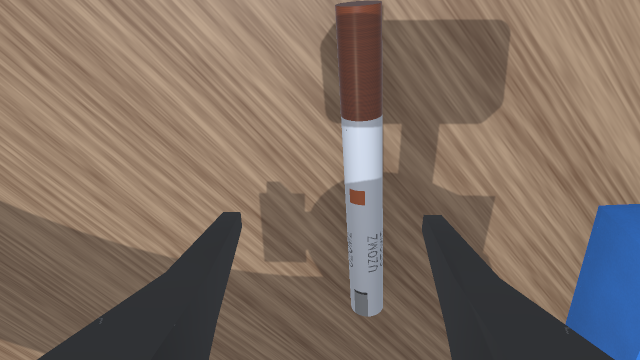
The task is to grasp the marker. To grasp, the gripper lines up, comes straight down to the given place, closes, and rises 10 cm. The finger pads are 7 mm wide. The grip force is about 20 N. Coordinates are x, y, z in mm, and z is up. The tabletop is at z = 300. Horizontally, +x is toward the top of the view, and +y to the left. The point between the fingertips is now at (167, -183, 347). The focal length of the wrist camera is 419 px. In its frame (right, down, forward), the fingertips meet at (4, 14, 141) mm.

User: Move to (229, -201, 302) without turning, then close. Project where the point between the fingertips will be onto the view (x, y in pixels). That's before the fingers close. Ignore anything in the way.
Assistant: (384, 8)

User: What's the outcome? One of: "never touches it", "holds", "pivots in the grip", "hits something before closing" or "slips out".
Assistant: holds

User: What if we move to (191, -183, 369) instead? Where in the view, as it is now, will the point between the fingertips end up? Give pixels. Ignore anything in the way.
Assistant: (332, 191)

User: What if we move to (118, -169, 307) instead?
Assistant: (299, 259)

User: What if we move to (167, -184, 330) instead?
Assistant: (332, 195)

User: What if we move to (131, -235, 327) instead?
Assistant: (453, 269)

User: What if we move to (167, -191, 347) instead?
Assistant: (354, 220)

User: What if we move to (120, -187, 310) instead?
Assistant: (338, 260)

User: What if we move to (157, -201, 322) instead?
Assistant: (374, 207)
